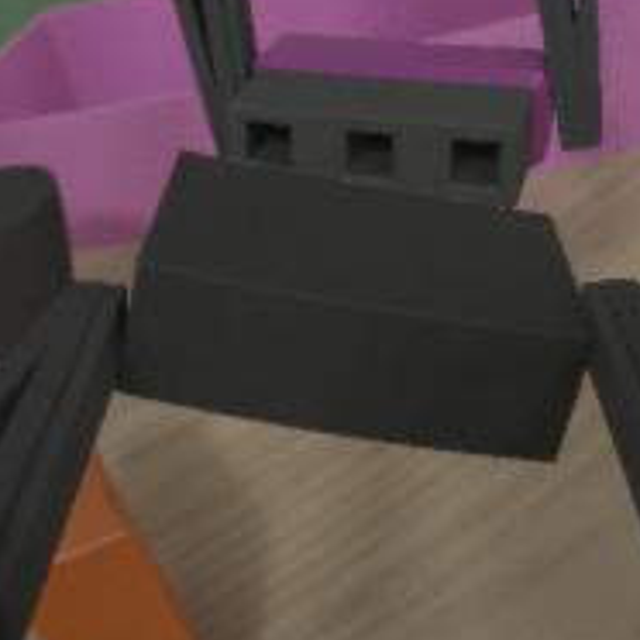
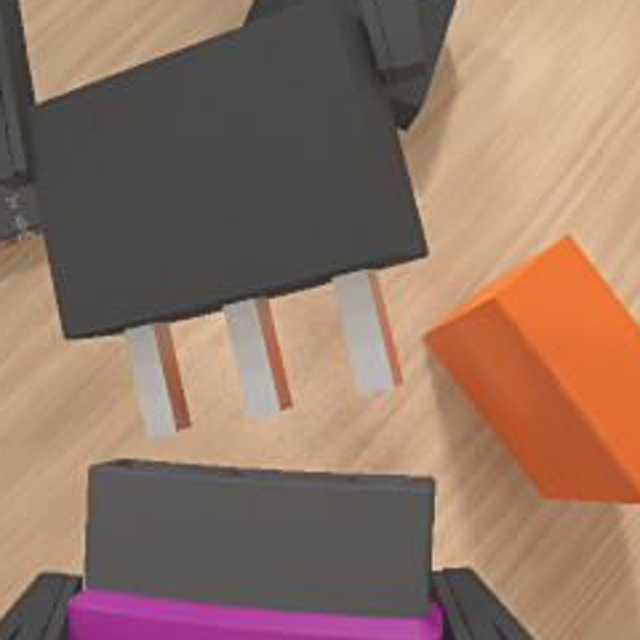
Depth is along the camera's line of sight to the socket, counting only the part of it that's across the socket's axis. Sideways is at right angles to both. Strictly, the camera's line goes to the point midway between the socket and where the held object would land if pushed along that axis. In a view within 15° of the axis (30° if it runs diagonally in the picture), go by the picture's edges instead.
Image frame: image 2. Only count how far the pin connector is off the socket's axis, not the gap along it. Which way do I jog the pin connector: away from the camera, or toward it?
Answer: toward
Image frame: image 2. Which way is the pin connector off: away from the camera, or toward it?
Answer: away
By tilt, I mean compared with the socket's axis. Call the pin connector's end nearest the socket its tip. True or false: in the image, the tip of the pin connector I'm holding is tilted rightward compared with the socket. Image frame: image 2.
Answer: True
